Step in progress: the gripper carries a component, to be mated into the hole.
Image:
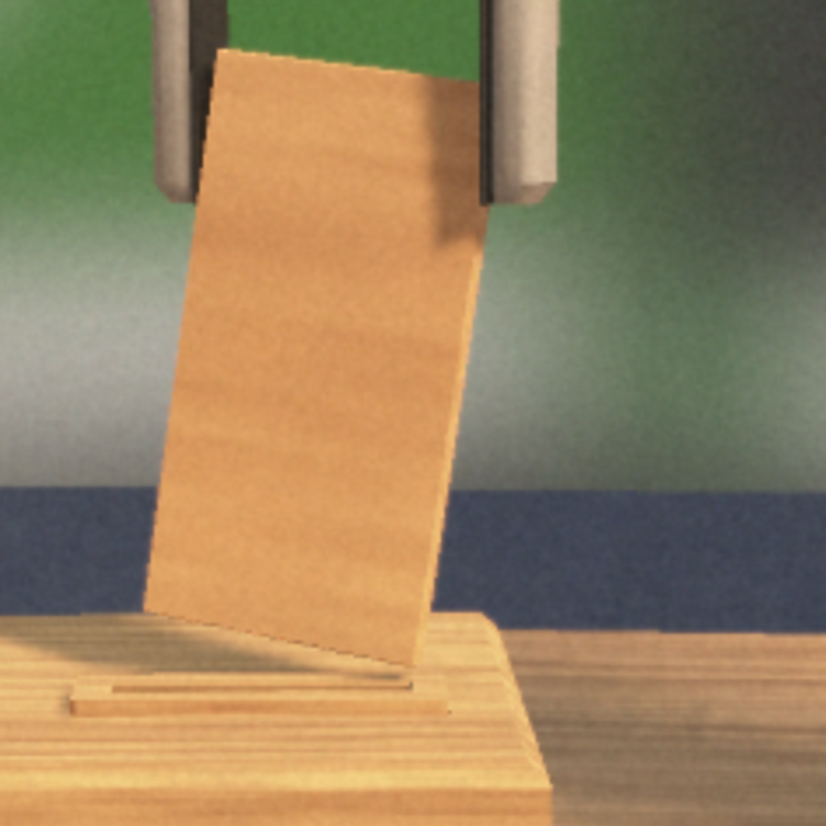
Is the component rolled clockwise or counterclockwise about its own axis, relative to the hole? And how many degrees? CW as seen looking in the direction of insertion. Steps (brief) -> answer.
Across its leading end, its midline runs from (149, 609) to (417, 665)
Matched to the hole, that would run from (139, 617) to (422, 656)
So it's rolled about 18° clockwise
Final answer: clockwise, 18 degrees
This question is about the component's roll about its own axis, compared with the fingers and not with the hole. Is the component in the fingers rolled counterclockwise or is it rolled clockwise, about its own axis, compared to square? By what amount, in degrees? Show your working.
Across its leading end, its midline runs from (149, 609) to (417, 665)
Square in the fingers, that would run from (155, 607) to (412, 667)
So it's rolled about 6° counterclockwise
Final answer: counterclockwise, 6 degrees
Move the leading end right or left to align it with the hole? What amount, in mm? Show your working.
Leading end at (280, 637), hole at (259, 686)
Gap along the axis ≈ 3.4 mm
Pushed straight in, it lands at (281, 670)
Its miss has a component of 22.0 px right
Scale that way ≈ 10.35 px/mm
Offset = 22.0 / 10.35 = 2.1 mm
Final answer: left, 2.1 mm
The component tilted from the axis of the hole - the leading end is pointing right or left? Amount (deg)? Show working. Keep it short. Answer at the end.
Leading end at (280, 637)
50 mm back along its center line: (352, 125)
If it were straight, that would be at (275, 121)
The difference has a component of 77.1 px right
At about 10.54 px/mm, that's 77.1 / 10.54 = 7.3 mm
Its rear end leans asin(7.3 / 50) = 8° that way, so its leading end points left
Final answer: left, 8 degrees
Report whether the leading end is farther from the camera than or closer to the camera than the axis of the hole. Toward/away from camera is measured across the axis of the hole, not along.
farther
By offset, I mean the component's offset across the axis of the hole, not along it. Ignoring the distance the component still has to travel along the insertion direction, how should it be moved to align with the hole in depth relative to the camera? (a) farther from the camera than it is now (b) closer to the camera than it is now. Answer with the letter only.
b
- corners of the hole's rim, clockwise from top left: (112, 682), (408, 681), (409, 690), (109, 691)
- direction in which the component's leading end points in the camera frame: [-0.13, 0.98, 0.14]
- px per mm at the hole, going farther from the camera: 2.4
